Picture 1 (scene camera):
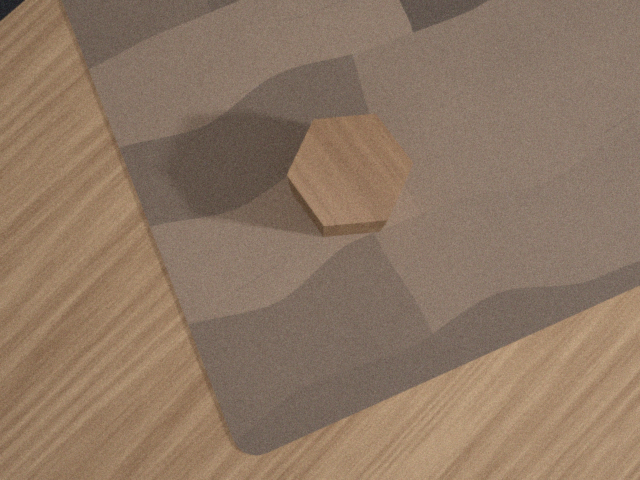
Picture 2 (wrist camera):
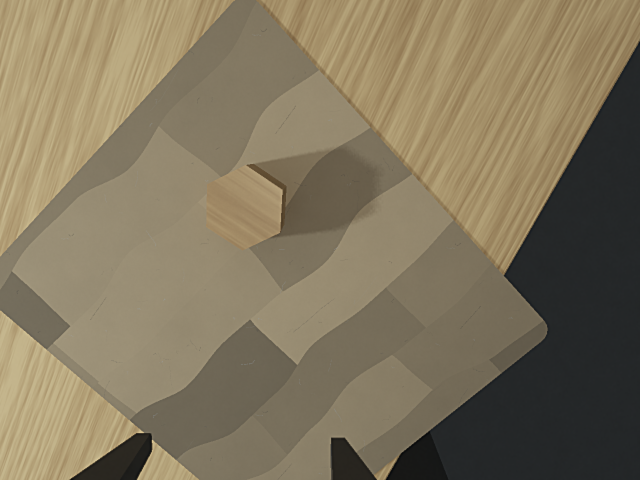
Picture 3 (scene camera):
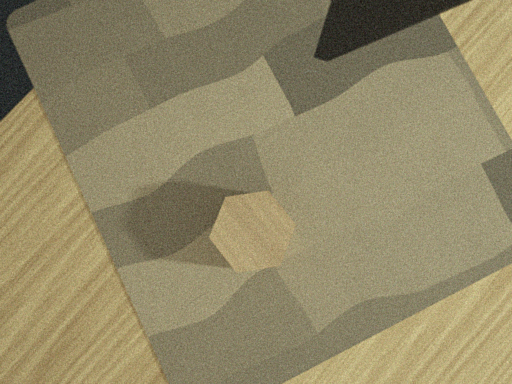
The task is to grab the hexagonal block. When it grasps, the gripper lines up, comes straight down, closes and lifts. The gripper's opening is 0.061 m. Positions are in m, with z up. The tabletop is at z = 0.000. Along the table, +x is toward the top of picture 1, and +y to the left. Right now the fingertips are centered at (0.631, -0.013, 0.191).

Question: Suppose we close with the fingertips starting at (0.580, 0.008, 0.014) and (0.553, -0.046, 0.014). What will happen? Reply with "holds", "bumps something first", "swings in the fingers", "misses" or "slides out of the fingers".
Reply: holds
